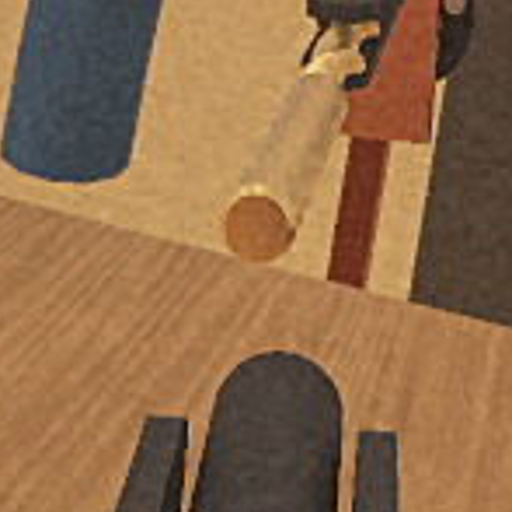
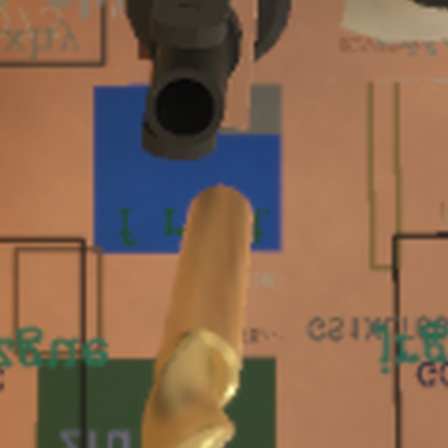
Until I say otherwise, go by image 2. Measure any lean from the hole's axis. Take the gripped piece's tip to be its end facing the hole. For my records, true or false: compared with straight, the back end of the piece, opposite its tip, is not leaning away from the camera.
True

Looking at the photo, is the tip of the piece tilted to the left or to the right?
To the right.

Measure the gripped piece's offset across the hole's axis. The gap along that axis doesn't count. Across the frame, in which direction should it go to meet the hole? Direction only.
left

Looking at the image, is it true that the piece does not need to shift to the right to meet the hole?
Yes

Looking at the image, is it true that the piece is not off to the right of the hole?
No

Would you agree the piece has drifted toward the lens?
No
